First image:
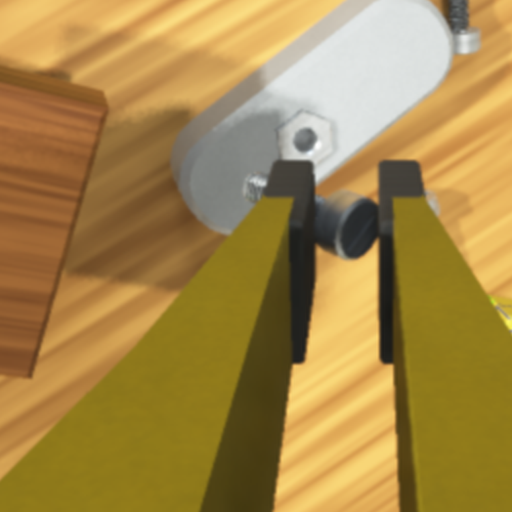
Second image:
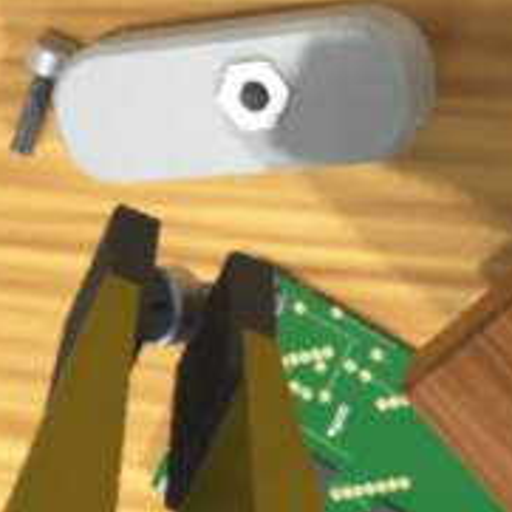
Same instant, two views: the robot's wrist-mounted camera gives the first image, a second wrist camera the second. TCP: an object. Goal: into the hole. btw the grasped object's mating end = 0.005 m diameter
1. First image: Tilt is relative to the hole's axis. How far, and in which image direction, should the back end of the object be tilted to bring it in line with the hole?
28° to the left
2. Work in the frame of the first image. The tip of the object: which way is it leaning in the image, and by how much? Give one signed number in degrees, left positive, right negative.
28°
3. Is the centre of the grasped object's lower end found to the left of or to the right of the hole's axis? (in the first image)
left
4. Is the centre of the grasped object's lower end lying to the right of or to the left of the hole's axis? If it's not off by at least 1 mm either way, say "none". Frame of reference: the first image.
left
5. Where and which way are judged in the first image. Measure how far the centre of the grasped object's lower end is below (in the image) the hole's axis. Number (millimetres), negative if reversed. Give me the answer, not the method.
-7.9
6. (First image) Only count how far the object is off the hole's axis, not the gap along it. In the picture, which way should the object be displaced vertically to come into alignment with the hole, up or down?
Down
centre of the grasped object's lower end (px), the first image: (254, 186)
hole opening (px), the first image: (306, 141)
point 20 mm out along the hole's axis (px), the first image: (335, 171)
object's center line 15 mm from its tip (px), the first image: (321, 214)
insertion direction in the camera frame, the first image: [-0.34, -0.29, 0.90]
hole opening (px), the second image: (253, 96)
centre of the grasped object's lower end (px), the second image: (271, 296)
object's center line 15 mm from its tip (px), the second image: (195, 302)
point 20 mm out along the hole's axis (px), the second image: (215, 125)
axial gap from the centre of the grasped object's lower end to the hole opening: 43.7 mm
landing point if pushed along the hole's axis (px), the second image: (345, 198)
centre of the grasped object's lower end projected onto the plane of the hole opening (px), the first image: (204, 114)
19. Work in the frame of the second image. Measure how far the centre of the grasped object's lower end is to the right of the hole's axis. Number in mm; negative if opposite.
16.0
